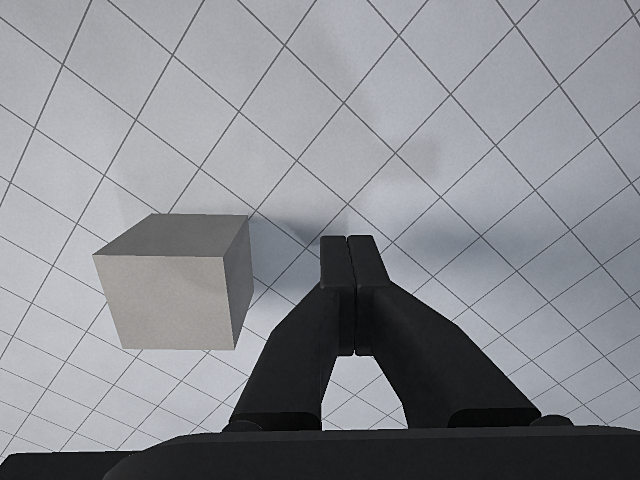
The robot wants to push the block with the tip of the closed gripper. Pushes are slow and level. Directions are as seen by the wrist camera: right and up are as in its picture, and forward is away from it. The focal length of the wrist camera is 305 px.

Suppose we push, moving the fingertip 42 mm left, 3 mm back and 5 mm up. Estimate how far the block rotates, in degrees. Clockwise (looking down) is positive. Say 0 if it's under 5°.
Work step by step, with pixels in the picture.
The push goes from [346, 266] to [214, 251].
In the picture, it goes mostly left.
The center of mass is at [190, 276]. Projected to the push's height, it's at [182, 287].
The push's line passes above the center of mass.
Pushing left, above the center of mass, turns it counterclockwise.
Answer: -14
